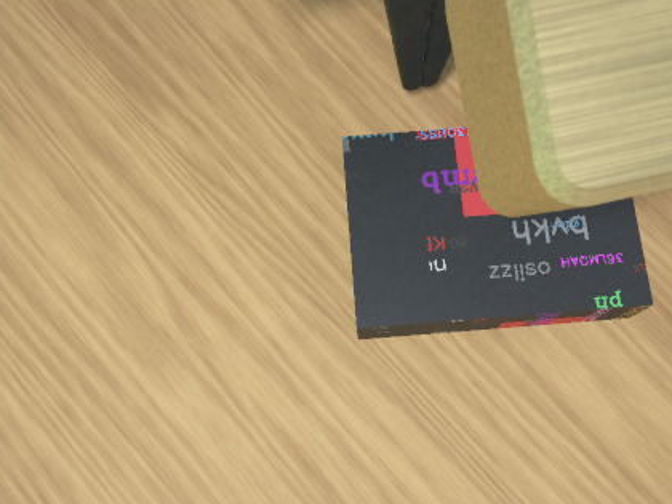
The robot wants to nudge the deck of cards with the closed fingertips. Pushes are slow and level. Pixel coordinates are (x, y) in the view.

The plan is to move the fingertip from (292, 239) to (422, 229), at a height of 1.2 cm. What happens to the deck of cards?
It slides along with almost no turn.
